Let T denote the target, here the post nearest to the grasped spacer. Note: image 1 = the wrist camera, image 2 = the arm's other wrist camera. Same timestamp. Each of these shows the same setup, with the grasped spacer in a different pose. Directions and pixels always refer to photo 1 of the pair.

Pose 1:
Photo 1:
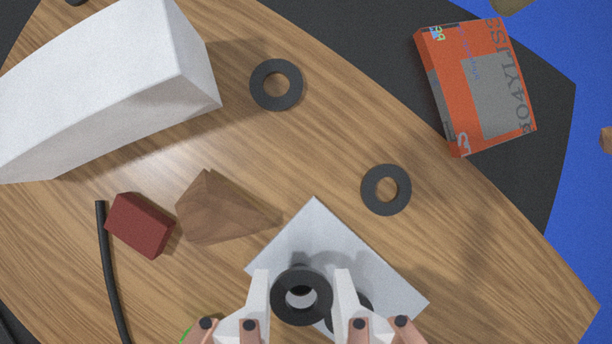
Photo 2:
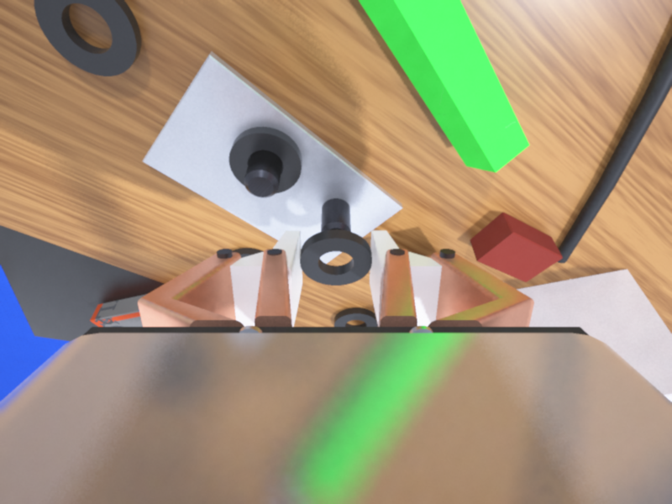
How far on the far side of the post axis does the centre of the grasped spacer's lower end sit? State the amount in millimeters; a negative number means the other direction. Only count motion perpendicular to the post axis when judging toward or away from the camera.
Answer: 0.0

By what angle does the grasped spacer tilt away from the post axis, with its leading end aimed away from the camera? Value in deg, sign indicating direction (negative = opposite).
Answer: 0
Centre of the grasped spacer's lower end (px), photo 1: (301, 294)
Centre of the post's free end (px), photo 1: (300, 286)
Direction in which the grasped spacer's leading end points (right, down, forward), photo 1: [-0.04, -0.04, 1.00]
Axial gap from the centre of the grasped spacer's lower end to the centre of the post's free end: 9.8 mm

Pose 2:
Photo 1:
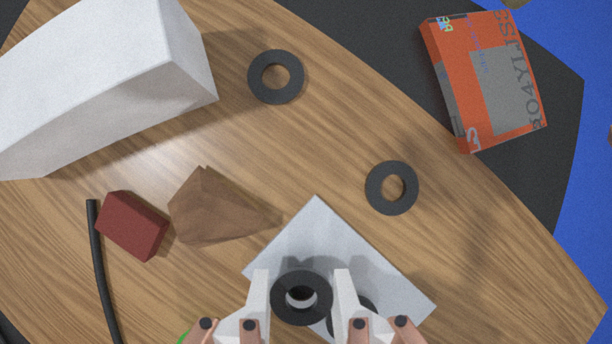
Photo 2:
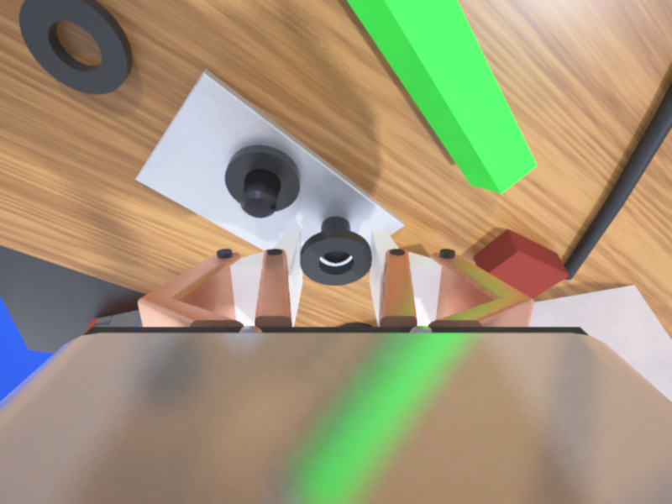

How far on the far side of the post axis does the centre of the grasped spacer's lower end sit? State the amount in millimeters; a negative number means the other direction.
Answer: +1.7

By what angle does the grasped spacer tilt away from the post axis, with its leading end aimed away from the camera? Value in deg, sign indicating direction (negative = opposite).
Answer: 0
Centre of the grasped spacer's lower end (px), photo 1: (301, 294)
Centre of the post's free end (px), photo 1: (301, 290)
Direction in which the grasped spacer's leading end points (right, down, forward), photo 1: [0.00, -0.05, 1.00]
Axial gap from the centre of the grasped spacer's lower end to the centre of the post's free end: 0.7 mm

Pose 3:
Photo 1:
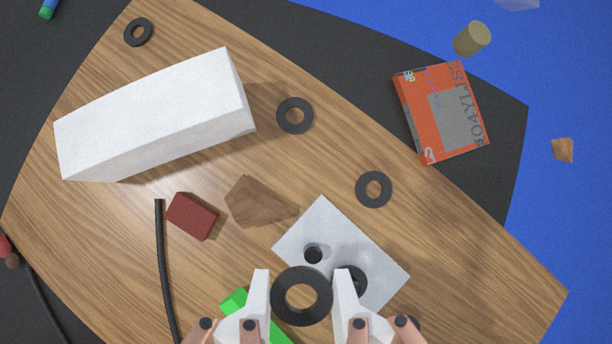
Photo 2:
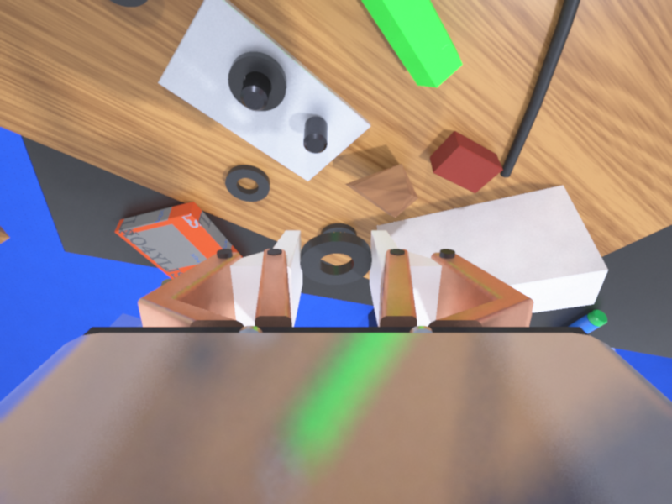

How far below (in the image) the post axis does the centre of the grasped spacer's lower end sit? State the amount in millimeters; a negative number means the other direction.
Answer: +2.5

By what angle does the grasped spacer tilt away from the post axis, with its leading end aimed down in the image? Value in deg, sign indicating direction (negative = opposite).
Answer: -2
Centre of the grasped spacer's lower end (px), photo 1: (301, 294)
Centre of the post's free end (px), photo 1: (313, 255)
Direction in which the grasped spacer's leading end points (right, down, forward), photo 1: [0.00, 0.03, 1.00]
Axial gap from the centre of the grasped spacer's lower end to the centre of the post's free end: 69.3 mm

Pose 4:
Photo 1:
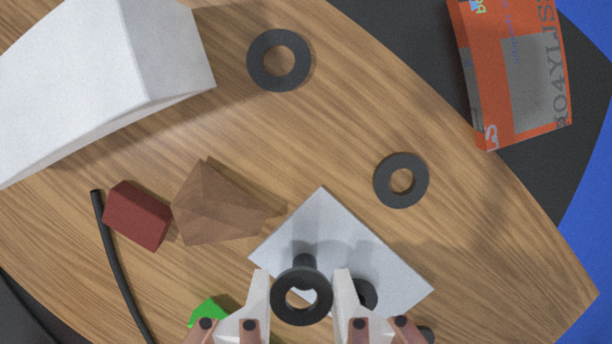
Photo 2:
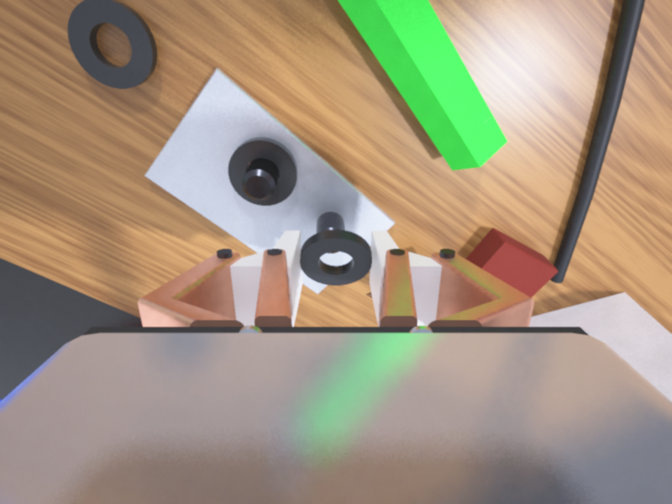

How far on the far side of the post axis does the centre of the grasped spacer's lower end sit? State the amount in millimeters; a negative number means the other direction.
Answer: -0.1

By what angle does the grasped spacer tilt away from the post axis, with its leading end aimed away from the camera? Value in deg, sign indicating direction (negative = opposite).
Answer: +16
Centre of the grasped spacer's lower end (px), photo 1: (301, 294)
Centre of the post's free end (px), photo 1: (304, 283)
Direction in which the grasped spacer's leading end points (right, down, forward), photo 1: [-0.04, -0.04, 1.00]
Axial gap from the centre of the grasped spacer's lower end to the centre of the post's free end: 8.5 mm

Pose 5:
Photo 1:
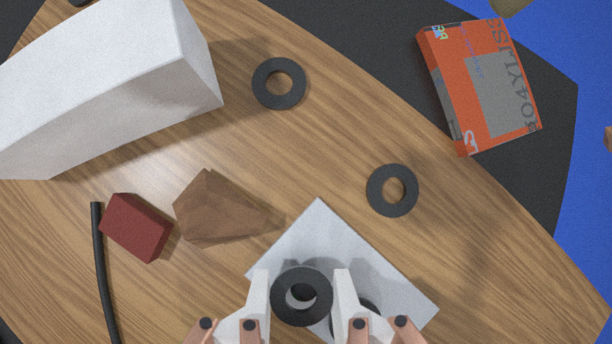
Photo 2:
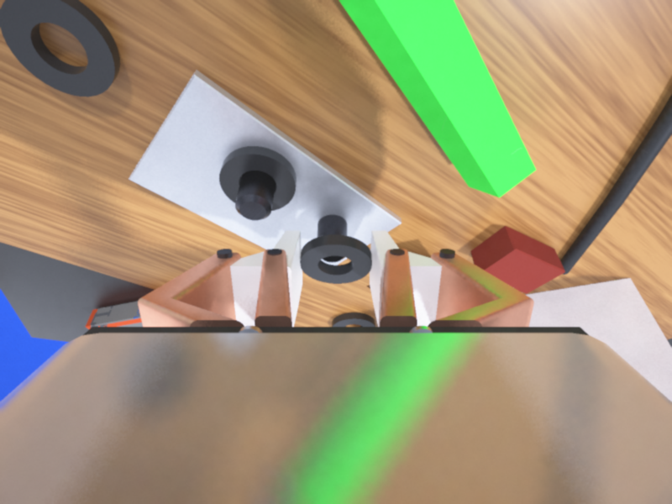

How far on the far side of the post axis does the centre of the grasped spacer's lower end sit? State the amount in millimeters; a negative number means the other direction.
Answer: +1.4

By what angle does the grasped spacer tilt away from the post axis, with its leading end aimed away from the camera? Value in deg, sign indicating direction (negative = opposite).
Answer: +4
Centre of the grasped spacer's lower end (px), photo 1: (301, 294)
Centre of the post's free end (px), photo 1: (304, 290)
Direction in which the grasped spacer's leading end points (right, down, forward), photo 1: [-0.07, 0.10, 0.99]
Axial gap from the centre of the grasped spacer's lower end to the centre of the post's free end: 1.1 mm
